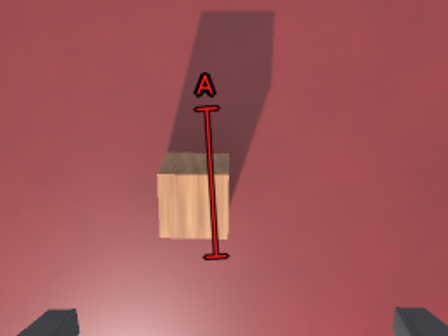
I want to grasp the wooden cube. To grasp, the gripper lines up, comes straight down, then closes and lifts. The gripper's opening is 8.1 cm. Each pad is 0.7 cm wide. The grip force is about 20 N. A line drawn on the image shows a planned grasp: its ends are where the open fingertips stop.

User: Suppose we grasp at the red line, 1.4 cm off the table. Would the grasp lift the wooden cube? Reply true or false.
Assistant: true
